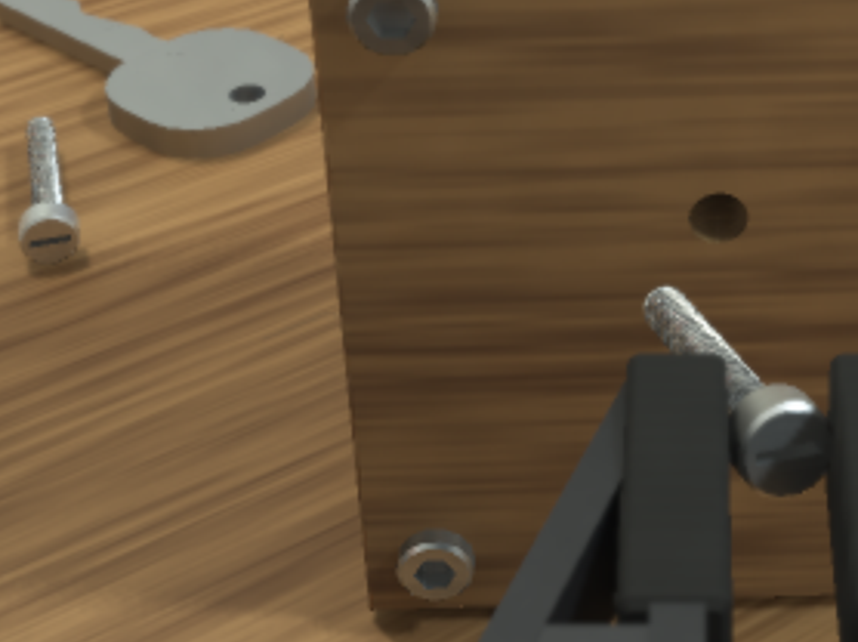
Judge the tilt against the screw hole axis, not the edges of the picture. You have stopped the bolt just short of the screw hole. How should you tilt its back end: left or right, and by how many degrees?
Left, 17°

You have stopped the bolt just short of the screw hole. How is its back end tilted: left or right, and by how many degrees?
Right, 17°

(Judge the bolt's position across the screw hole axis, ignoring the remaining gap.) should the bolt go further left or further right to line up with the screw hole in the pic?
further right

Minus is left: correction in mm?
4.2 mm

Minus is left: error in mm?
-4.2 mm

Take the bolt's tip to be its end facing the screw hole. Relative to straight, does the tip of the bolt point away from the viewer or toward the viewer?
away

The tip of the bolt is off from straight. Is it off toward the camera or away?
away
